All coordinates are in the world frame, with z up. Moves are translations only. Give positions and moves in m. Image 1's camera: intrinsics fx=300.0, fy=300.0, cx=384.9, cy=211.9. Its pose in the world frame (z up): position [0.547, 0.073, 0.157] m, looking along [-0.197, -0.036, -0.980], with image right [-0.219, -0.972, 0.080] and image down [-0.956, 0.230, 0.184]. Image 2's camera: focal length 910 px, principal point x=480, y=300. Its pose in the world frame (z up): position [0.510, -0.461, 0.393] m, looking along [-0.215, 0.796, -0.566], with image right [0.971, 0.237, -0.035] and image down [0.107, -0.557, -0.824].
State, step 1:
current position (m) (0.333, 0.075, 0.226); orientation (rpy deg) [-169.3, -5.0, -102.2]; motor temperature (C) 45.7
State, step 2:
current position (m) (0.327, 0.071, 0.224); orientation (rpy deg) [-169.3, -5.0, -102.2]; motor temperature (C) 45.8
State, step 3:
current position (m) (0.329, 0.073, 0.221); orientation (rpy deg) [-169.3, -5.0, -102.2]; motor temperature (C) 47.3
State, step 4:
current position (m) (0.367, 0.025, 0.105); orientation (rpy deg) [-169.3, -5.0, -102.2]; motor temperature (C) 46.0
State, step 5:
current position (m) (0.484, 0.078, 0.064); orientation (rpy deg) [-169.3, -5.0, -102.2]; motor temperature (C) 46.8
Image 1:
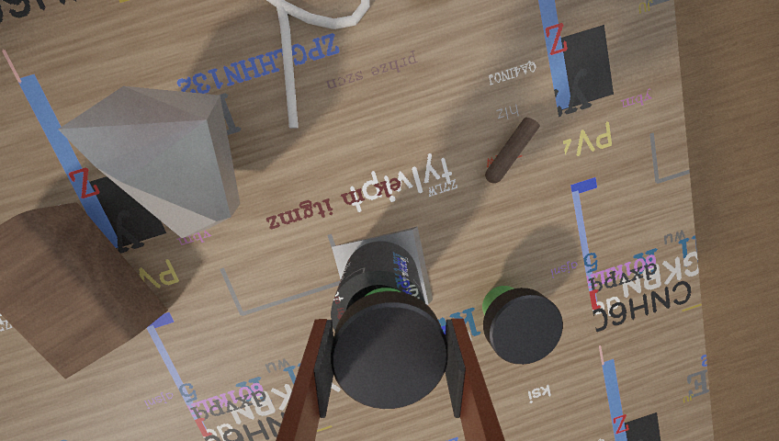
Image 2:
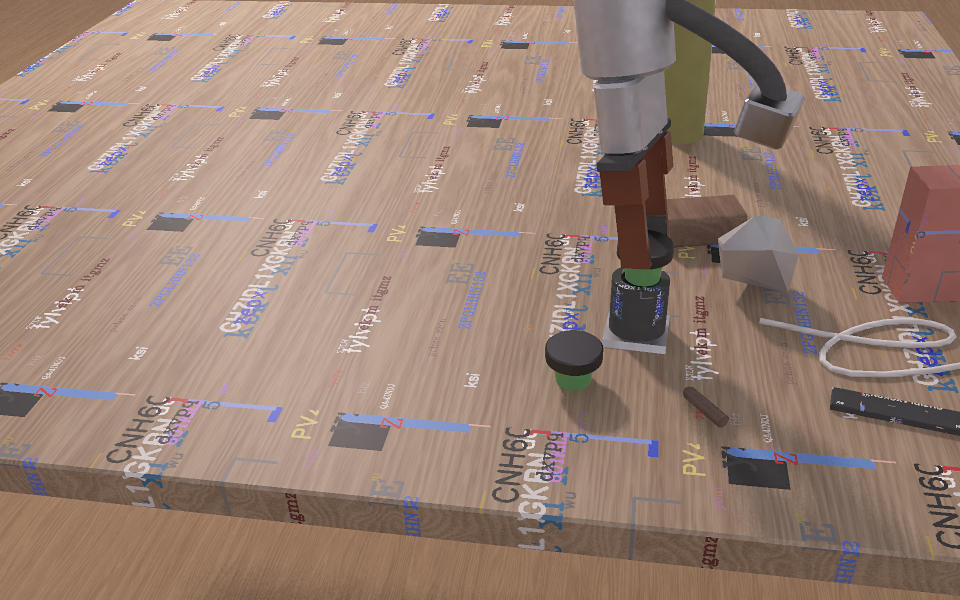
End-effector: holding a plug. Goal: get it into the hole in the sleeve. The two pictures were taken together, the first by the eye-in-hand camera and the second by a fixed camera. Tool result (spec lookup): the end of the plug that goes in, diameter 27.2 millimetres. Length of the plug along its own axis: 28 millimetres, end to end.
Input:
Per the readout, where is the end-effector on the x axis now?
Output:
0.484 m
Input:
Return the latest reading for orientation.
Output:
[-169.3, -5.0, -102.2]
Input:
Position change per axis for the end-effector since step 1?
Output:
(0.151, 0.003, -0.162)
